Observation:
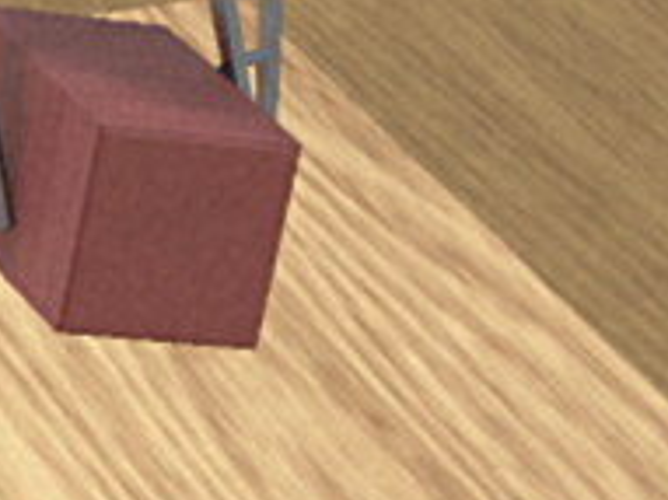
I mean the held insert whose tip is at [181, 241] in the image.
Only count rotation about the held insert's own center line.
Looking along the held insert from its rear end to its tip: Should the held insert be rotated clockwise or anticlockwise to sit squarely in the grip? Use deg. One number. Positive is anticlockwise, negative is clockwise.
-15
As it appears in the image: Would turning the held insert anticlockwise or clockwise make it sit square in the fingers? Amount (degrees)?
Anticlockwise, 15°
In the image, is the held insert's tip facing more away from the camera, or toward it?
Toward
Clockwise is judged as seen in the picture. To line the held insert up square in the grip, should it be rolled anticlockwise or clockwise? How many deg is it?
Anticlockwise, 15°
